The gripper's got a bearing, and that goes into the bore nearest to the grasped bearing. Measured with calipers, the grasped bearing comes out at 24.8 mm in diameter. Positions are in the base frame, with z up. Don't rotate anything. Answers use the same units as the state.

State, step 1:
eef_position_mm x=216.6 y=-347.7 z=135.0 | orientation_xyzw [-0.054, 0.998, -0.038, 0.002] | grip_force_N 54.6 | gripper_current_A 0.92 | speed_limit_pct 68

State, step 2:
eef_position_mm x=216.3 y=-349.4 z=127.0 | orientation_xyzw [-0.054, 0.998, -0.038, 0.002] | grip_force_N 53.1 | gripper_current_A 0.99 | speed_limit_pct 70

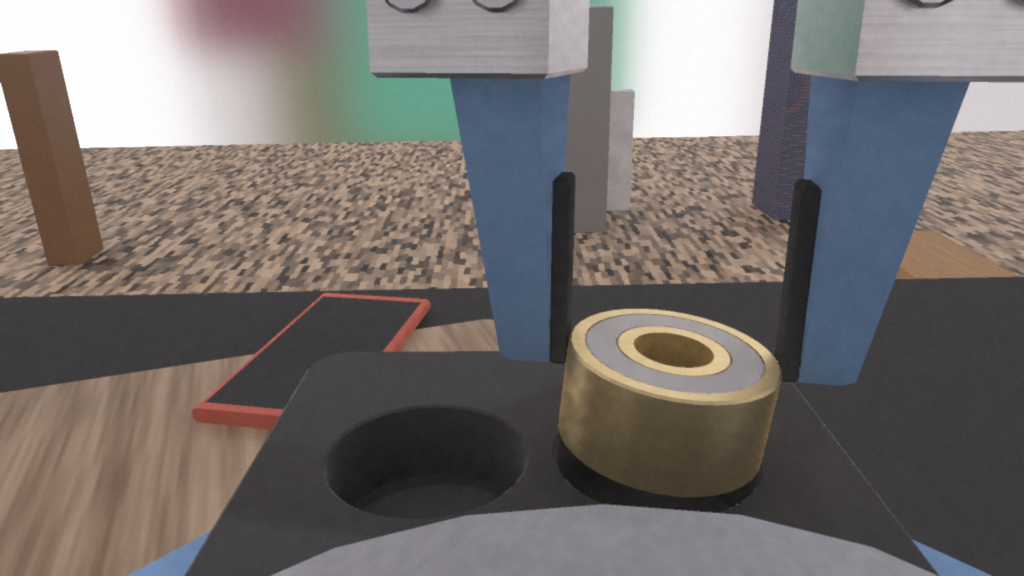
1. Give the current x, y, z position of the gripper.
x=216.3 y=-349.4 z=127.0
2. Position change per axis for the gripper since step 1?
x=-0.3 y=-1.7 z=-8.0
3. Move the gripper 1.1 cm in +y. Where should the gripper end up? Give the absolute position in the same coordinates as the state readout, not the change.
x=216.3 y=-338.4 z=127.0
